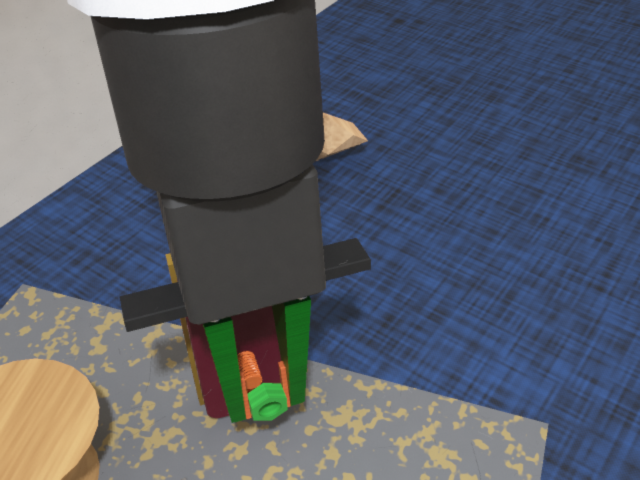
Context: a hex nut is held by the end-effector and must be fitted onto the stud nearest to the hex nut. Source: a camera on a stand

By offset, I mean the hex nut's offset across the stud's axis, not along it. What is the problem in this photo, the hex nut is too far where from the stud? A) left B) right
B
